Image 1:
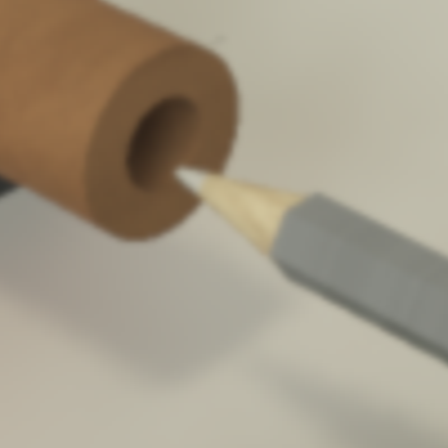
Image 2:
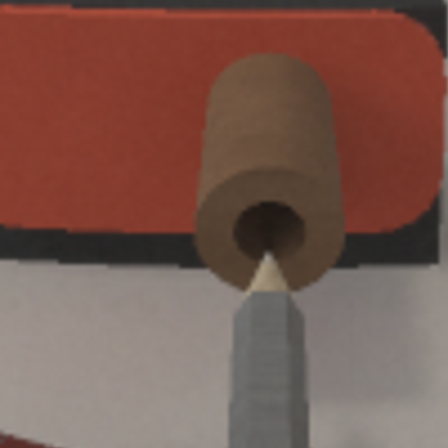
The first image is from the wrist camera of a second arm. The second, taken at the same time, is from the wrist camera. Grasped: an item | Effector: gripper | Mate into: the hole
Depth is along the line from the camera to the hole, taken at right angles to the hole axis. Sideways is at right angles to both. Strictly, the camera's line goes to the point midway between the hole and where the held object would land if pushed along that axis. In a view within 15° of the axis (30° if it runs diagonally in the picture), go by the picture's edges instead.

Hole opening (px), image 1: (164, 144)
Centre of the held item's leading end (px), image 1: (180, 172)
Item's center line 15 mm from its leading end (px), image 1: (293, 231)
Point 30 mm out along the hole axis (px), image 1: (400, 264)
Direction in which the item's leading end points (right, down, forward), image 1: [-0.75, -0.32, 0.57]
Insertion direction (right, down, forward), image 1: [-0.75, -0.32, 0.57]
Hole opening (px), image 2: (269, 232)
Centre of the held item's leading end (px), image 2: (268, 254)
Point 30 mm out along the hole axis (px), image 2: (269, 353)
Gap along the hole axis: 2 mm
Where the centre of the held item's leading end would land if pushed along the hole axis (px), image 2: (268, 246)
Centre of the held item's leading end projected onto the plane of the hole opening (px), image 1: (164, 164)
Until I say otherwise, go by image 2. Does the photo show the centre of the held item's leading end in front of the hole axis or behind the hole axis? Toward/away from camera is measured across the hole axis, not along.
Behind
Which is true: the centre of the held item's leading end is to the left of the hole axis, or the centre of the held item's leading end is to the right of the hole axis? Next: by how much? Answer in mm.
0 mm
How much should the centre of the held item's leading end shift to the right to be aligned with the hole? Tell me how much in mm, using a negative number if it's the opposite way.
0
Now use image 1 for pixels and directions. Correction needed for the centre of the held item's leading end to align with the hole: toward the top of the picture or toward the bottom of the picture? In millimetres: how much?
2 mm up
